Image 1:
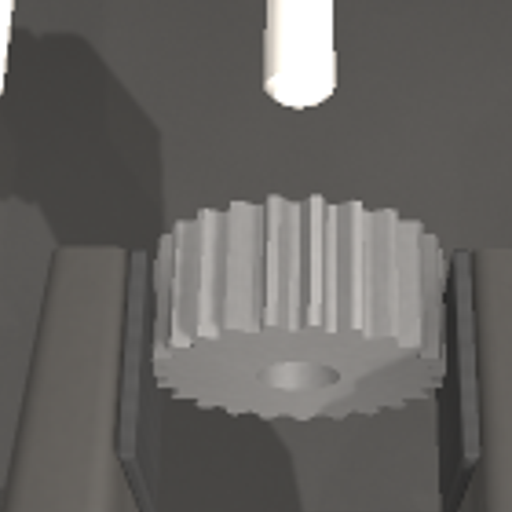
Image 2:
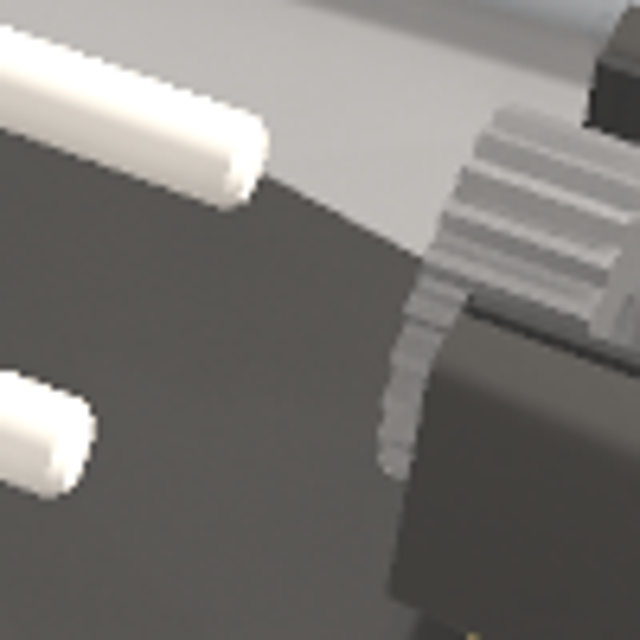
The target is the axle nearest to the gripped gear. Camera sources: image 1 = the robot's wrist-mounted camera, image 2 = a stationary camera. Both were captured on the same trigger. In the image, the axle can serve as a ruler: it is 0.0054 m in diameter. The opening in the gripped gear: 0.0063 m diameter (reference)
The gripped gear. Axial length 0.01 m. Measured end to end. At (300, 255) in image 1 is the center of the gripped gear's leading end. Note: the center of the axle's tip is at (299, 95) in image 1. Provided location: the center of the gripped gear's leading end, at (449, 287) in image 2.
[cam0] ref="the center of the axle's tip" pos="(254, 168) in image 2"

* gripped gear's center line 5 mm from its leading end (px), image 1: (299, 317)
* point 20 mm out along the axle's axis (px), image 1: (297, 341)
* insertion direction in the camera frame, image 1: [0.00, -0.86, 0.50]
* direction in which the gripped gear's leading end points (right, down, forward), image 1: [0.01, -0.86, 0.51]
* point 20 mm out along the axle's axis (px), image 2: (597, 291)
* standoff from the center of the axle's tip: 12.0 mm
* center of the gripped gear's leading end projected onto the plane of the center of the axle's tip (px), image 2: (247, 214)
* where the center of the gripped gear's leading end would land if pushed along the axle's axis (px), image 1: (301, 116)
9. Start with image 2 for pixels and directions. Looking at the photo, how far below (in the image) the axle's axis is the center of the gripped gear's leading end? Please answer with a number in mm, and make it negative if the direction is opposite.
2.6
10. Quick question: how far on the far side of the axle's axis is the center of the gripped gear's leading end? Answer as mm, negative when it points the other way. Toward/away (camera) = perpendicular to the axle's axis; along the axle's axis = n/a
2.5
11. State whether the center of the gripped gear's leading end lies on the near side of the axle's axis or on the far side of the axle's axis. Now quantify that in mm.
2.5 mm to the far side
